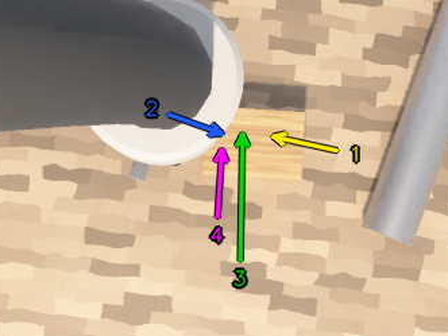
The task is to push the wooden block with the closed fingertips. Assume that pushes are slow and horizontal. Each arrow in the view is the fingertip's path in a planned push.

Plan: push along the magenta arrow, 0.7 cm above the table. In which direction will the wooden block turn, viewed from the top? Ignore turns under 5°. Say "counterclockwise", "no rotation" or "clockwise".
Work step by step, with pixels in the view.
The push goes from [217, 216] to [221, 150].
In the view, it goes mostly up.
The center of mass is at [252, 144].
The push's line passes left of the center of mass.
Pushing up, left of the center of mass, turns it clockwise.
Answer: clockwise
